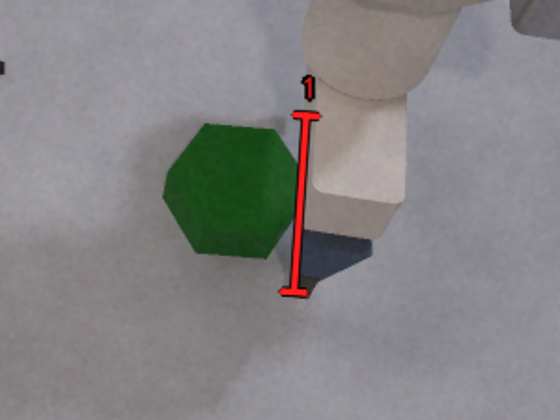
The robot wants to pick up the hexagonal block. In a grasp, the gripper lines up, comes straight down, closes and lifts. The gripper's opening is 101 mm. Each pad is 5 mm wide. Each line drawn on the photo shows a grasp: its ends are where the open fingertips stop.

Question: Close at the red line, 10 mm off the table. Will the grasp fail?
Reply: Yes.
